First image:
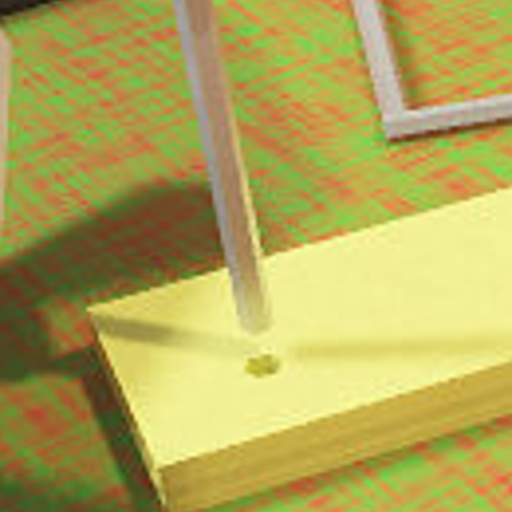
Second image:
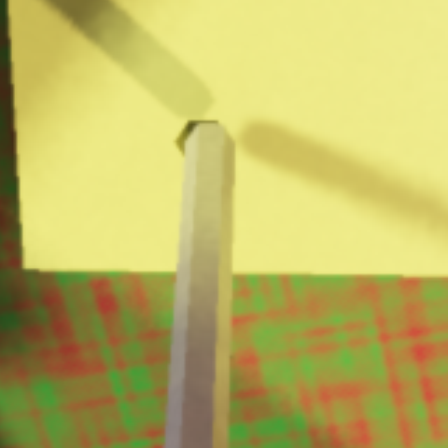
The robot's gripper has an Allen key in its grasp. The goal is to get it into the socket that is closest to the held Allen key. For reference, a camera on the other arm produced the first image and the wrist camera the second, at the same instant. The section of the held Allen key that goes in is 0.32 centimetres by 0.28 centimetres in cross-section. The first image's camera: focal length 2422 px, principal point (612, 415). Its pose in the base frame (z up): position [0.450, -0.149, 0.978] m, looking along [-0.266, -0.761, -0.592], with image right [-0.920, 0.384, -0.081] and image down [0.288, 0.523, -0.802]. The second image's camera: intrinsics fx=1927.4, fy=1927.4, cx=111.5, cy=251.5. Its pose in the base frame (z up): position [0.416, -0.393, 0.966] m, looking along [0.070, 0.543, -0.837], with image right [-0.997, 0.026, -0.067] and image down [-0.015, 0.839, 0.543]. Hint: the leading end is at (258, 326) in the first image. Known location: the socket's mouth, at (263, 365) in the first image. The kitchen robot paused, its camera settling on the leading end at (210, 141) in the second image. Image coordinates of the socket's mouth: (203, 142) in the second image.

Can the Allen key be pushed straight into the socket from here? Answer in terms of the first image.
No. Twist the Allen key 2.4 deg counterclockwise, as seen from its rear end. Move the Allen key 1.9 mm to the near side. Then guide it straight in.
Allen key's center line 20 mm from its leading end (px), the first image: (218, 132)
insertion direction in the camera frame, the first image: [0.08, 0.80, 0.59]
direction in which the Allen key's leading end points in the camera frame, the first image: [0.08, 0.80, 0.59]
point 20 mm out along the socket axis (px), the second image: (193, 315)
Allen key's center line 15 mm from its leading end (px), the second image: (204, 269)
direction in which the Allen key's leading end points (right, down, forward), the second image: [0.07, -0.54, 0.84]
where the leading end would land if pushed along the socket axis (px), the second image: (211, 118)
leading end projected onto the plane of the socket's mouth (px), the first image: (263, 353)
